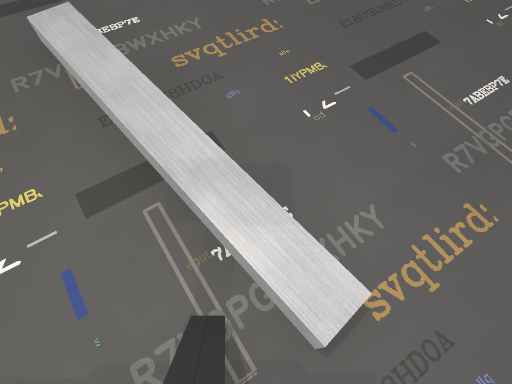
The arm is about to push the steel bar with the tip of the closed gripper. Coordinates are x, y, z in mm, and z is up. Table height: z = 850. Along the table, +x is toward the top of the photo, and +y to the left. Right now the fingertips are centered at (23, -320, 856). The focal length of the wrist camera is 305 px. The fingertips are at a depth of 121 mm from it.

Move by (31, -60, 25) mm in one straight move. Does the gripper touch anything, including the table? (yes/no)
yes
